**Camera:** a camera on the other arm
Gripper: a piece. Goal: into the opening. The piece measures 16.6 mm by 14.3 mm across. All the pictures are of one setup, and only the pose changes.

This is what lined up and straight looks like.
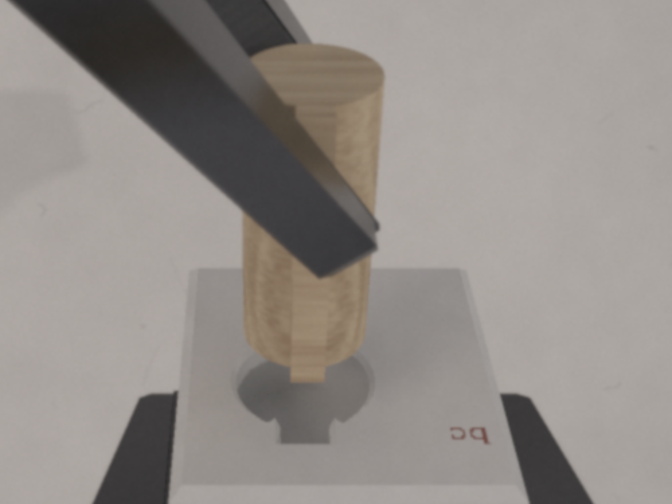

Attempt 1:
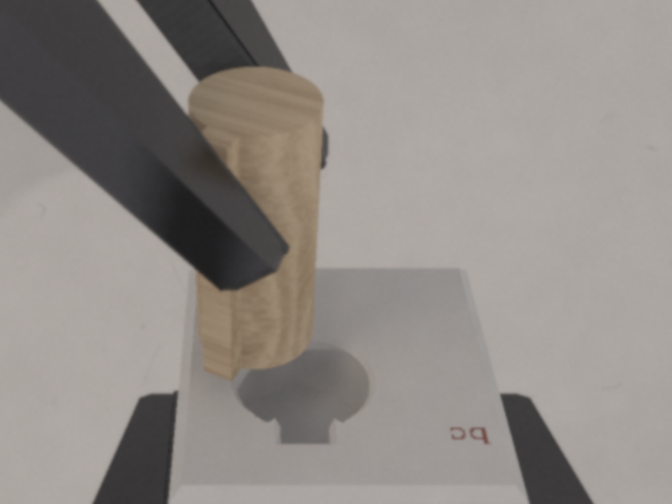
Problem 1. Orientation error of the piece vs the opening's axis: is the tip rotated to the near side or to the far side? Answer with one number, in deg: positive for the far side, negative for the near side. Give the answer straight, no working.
3
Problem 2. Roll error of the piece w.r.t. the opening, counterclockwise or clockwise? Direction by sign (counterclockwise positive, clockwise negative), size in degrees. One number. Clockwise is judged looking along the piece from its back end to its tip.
-28
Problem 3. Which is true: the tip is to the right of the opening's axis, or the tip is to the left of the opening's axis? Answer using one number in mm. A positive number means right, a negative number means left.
-5.9
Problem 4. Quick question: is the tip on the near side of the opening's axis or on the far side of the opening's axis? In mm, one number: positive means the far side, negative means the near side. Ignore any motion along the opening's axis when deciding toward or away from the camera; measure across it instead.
5.8
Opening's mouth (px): (302, 378)
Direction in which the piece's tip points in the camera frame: [0.00, 0.78, 0.63]

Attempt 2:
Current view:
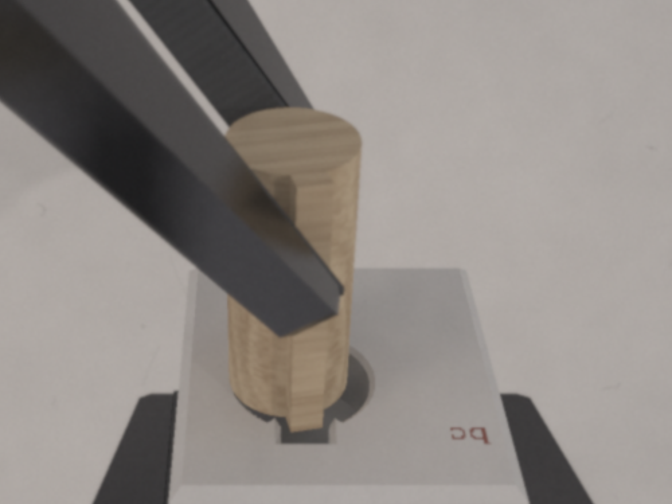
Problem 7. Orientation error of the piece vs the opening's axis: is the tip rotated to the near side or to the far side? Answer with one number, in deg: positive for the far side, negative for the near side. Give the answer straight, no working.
0
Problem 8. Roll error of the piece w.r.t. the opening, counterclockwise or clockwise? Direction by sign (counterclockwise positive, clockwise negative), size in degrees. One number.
12
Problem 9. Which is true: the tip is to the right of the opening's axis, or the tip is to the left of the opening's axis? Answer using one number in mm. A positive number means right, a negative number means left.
-1.8
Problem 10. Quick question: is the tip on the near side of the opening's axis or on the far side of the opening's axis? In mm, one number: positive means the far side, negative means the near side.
0.0
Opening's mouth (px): (302, 378)
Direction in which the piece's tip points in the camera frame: [0.00, 0.81, 0.58]

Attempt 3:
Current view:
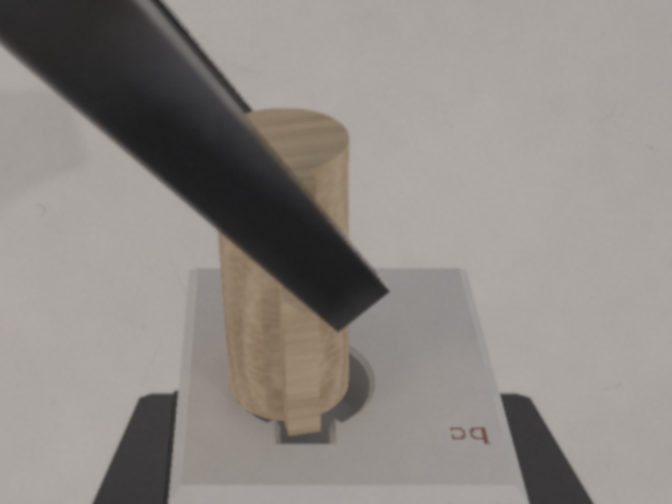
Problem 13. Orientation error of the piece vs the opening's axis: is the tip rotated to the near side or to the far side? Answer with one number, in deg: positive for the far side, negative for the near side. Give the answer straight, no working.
-1
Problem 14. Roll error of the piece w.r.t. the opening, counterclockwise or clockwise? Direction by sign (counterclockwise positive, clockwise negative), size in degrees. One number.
9
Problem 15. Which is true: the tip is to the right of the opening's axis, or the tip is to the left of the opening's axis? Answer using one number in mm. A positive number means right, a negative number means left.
-1.7
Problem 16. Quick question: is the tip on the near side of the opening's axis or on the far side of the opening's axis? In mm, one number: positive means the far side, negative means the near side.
-1.2
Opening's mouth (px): (302, 378)
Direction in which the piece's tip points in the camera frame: [0.05, 0.83, 0.56]
